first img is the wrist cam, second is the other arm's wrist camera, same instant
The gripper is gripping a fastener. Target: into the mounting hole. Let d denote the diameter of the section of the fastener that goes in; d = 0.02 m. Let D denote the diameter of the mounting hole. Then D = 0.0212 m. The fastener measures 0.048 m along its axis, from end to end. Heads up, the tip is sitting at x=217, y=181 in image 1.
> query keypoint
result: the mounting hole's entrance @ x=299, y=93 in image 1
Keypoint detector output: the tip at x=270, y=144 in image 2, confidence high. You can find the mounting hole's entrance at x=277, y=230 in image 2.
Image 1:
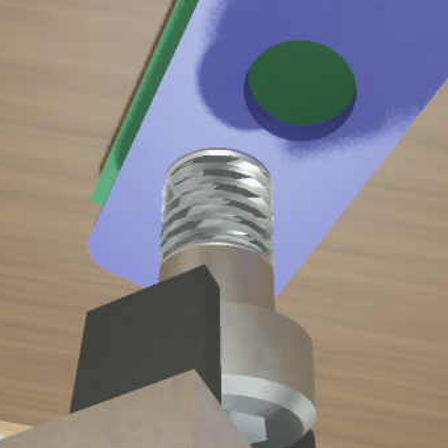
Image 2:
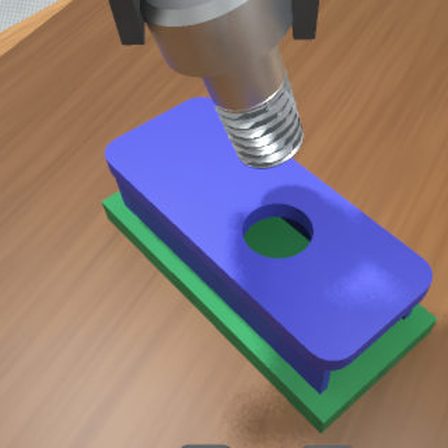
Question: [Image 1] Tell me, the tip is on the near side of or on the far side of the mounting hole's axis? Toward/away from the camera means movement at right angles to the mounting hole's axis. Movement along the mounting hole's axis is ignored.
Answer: far side
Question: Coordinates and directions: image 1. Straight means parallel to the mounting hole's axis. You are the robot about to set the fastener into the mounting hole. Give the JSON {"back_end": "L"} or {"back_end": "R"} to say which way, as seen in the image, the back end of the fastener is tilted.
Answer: {"back_end": "R"}
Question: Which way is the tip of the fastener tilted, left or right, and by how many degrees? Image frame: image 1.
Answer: Left, 11 degrees
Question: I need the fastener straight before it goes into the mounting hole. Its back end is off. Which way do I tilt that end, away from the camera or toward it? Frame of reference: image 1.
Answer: Toward the camera.
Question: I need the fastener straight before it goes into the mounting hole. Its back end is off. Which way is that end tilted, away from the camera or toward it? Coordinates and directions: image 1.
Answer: Away from the camera.
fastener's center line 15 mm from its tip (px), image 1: x=216, y=250
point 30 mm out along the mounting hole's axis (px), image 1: x=281, y=189
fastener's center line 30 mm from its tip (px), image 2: x=233, y=46
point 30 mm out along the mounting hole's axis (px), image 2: x=279, y=149
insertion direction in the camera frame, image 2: [-0.02, 0.50, 0.87]
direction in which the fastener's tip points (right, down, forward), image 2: [0.26, 0.44, 0.86]
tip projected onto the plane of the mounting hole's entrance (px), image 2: x=270, y=194
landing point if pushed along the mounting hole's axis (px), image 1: x=234, y=122
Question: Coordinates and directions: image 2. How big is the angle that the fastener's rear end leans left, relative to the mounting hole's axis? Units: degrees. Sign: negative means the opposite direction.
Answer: 16
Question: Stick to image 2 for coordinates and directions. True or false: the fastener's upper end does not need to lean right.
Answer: false
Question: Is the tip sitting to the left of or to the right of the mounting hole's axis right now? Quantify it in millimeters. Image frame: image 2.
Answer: left, 2.3 mm
